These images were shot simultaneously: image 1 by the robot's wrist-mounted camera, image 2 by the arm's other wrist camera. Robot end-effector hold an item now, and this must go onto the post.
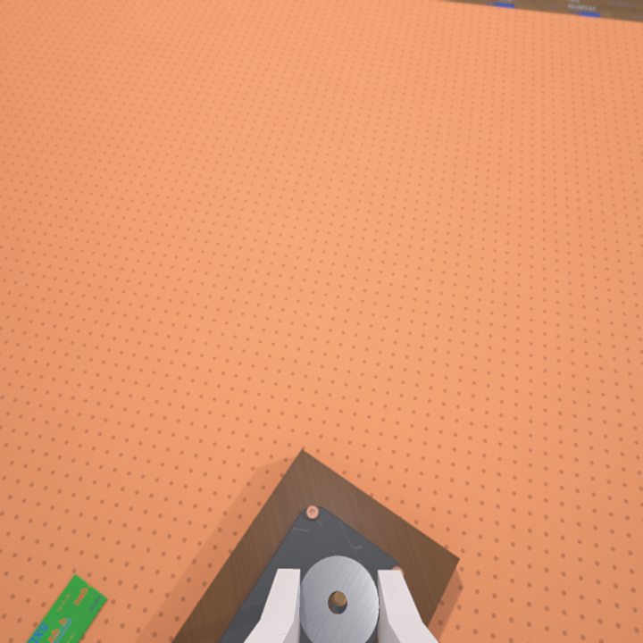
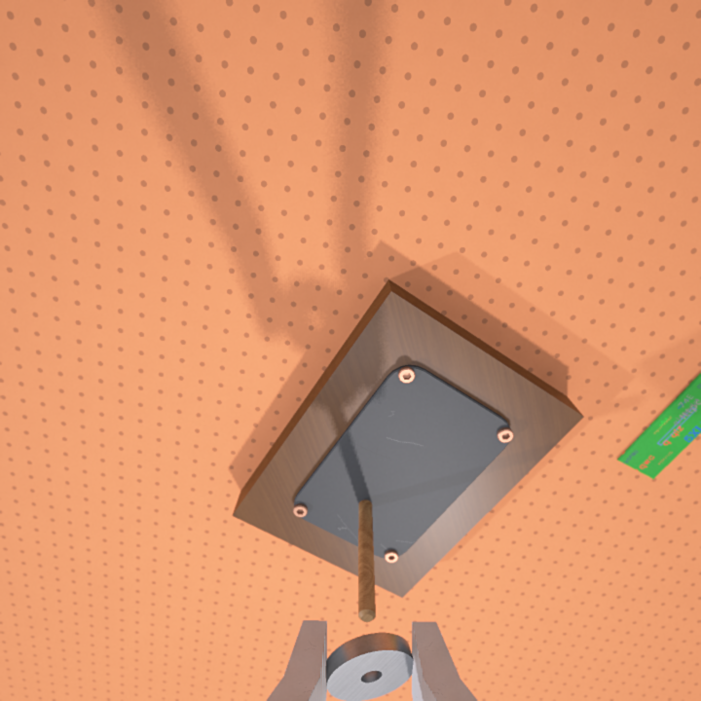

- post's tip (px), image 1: [339, 596]
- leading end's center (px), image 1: [340, 602]
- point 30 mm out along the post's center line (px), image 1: [341, 609]
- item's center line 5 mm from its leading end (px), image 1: [337, 602]
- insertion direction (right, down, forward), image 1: [0.01, 0.43, 0.90]
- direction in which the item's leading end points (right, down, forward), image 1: [0.22, 0.51, 0.83]
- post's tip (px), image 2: [367, 618]
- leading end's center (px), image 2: [367, 658]
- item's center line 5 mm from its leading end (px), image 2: [371, 674]
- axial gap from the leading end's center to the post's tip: 14.4 mm
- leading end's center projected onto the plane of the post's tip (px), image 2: [367, 618]
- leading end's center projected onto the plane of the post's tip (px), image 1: [339, 596]
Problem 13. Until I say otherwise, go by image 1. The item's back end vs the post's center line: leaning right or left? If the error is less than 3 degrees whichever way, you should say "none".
left
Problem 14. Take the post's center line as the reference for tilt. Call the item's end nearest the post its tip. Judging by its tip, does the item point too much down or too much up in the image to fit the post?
down
